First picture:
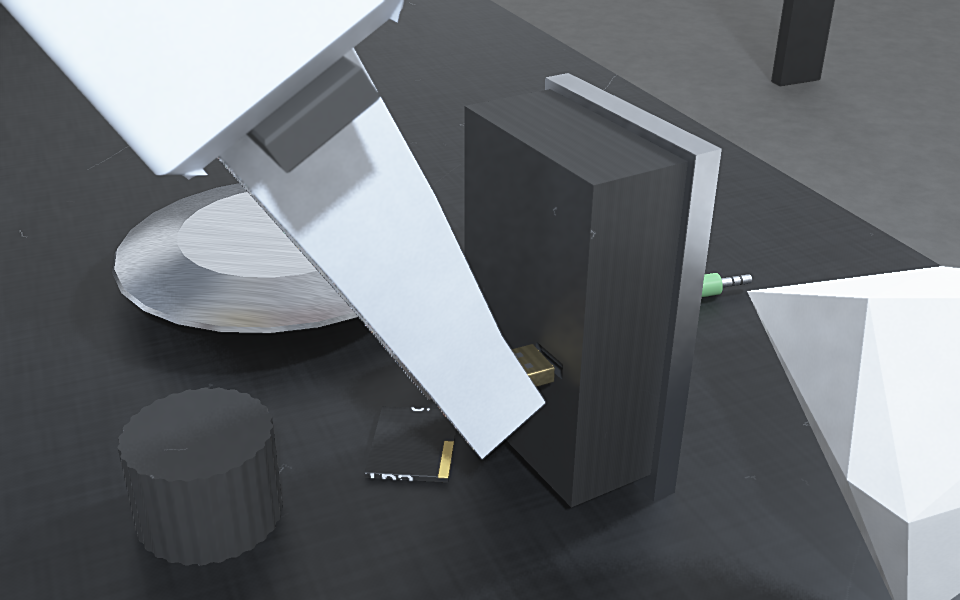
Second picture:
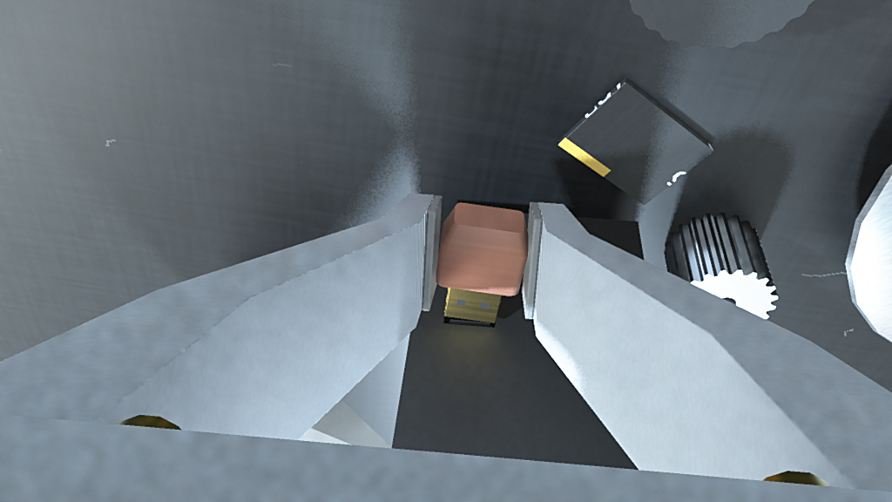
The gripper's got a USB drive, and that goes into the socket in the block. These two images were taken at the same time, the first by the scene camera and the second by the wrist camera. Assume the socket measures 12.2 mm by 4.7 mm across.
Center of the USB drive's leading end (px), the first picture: (543, 362)
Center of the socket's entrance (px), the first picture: (549, 360)
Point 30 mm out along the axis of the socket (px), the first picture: (446, 394)
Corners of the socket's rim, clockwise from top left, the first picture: (536, 341), (563, 364), (562, 379), (535, 356)
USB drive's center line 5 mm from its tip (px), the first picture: (526, 367)
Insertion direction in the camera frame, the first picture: [0.86, -0.25, 0.44]
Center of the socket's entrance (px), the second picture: (469, 317)
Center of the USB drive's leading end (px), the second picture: (470, 312)
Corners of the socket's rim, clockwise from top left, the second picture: (445, 308), (496, 312), (495, 327), (443, 323)
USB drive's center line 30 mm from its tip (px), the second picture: (489, 218)
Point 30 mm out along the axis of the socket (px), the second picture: (476, 223)
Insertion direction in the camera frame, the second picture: [-0.02, 0.72, 0.69]
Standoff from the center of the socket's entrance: 1.7 mm
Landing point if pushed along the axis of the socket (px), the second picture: (470, 317)
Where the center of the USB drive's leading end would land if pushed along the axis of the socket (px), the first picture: (549, 360)
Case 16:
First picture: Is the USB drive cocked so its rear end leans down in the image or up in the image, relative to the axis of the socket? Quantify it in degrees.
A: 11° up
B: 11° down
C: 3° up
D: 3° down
C
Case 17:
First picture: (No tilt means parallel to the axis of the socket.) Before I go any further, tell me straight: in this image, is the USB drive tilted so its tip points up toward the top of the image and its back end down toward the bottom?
No
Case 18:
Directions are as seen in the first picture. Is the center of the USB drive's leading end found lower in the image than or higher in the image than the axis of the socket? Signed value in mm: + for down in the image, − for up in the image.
+0.1
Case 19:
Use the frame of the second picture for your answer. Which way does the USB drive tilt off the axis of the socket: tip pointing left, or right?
Left
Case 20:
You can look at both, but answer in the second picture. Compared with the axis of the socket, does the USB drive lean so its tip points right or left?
Left
